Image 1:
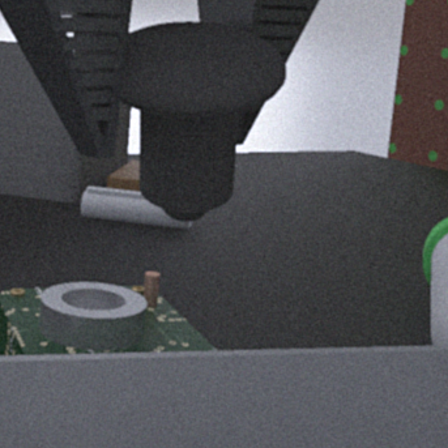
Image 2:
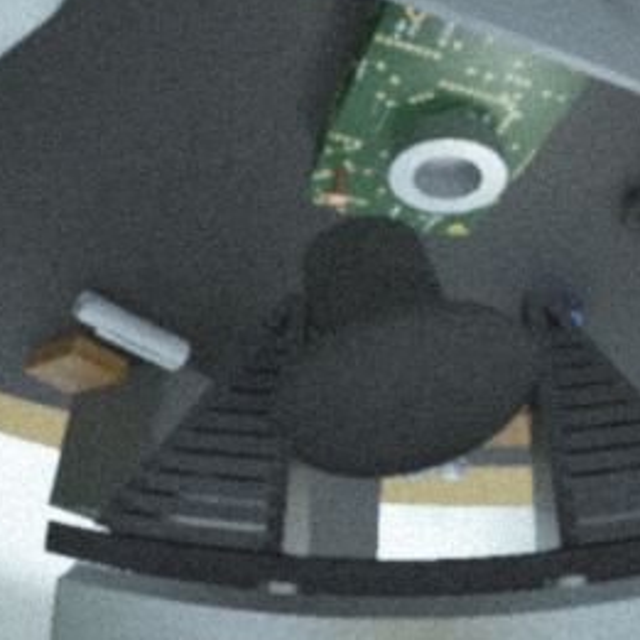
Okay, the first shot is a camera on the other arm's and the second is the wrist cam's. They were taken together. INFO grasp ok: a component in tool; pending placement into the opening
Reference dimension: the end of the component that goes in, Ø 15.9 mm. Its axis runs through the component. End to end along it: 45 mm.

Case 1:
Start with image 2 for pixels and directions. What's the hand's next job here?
Swing the component's rear end 16 degrees left and 15 degrees farther from the camera, pivoting on its tip. Shift the component 18 mm right and 10 mm farther from the camera. Then guide it straight in.
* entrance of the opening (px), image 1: (93, 299)
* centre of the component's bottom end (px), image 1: (185, 210)
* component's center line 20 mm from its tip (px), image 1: (187, 139)
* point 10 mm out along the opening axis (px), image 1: (96, 260)
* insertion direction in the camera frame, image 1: [-0.07, 0.99, 0.13]
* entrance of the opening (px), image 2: (447, 178)
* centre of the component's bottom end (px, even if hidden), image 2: (356, 237)
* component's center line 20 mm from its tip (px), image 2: (379, 313)
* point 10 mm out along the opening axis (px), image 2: (448, 215)
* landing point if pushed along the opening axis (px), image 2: (364, 146)
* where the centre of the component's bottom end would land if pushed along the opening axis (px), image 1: (177, 301)
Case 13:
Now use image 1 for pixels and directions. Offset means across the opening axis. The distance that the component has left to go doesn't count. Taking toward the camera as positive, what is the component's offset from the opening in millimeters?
-4 mm
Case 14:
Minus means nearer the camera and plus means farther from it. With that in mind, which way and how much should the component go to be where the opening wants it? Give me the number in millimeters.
-4 mm
